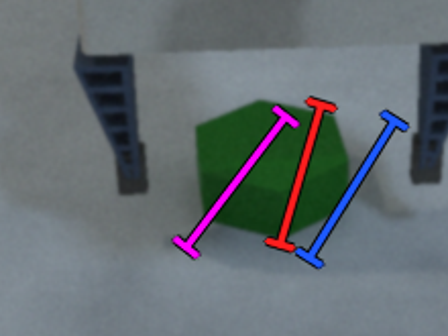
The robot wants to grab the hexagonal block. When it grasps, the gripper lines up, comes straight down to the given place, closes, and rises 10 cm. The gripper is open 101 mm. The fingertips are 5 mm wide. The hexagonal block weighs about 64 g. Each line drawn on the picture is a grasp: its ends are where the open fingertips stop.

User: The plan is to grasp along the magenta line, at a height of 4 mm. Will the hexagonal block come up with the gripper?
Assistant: Yes
